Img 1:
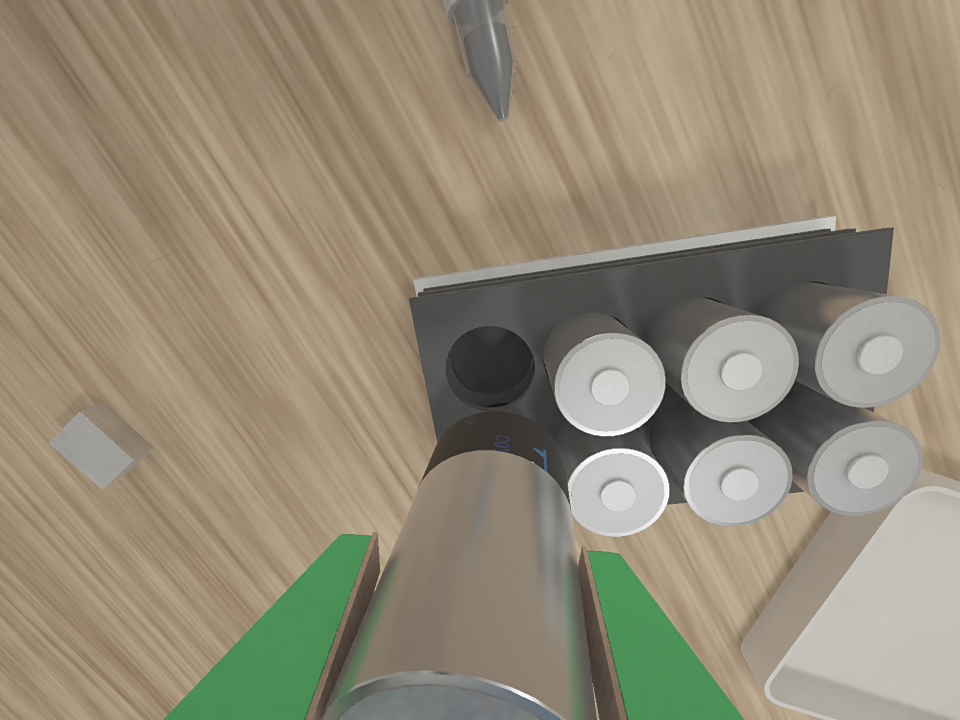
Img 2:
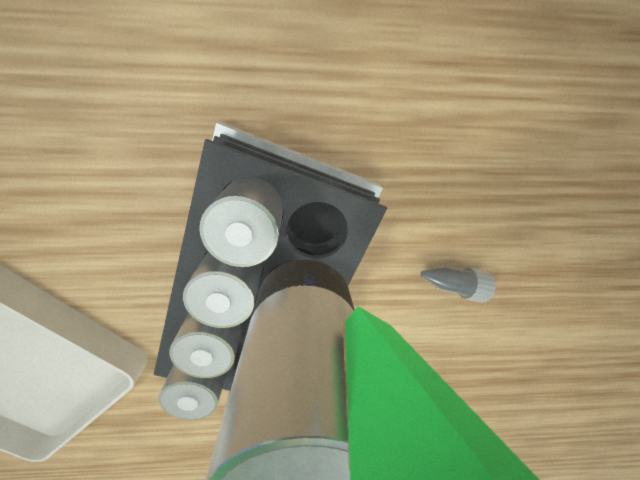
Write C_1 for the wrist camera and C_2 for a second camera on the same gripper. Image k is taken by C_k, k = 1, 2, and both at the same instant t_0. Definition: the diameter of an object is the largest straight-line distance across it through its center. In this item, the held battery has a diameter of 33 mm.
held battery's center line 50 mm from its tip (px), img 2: (304, 440)

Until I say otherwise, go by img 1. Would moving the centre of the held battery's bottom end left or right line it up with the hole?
left

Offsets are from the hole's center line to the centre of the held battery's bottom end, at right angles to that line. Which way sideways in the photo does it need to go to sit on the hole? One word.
left
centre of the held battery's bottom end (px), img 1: (497, 471)
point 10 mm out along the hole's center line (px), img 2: (318, 239)

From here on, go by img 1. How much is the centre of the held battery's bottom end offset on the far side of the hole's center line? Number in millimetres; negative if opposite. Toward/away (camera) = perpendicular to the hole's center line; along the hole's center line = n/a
+6.2

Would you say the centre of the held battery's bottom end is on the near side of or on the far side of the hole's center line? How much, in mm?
far side, 6.2 mm
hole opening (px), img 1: (490, 369)

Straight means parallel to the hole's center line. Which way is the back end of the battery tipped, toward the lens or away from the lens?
Away from the lens

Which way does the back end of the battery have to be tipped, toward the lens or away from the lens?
Toward the lens
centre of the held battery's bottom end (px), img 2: (304, 301)

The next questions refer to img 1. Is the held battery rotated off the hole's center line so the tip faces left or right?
right
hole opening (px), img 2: (317, 231)
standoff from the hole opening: 61.6 mm
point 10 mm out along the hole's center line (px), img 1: (489, 378)
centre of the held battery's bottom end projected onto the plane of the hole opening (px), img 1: (500, 385)
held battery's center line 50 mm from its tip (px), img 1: (468, 679)
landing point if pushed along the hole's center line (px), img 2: (303, 232)
